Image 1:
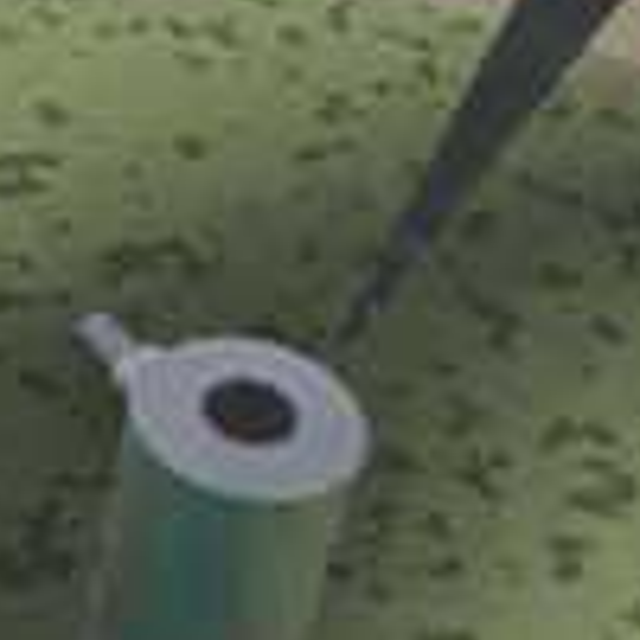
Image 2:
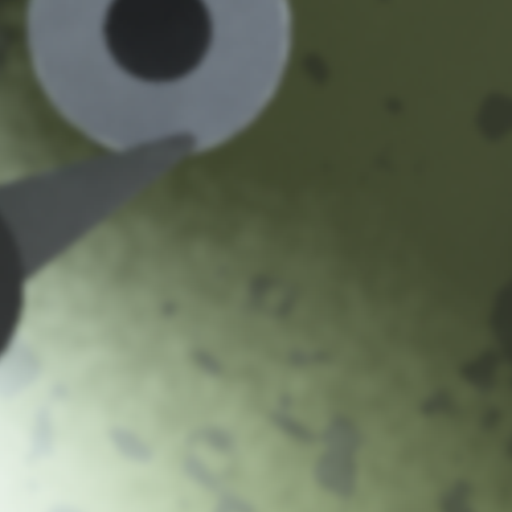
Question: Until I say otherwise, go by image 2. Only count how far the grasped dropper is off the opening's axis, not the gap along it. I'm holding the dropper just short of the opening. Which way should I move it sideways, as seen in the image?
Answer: Left.

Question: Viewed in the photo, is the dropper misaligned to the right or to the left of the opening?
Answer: Right

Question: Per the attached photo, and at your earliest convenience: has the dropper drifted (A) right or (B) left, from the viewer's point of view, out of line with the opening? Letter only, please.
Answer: A

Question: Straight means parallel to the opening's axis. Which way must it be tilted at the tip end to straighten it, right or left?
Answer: left

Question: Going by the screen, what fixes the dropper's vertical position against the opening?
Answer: Bring it higher

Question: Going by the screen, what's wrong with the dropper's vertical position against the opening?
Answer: It's low

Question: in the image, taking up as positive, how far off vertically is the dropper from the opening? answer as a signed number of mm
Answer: -7.8 mm
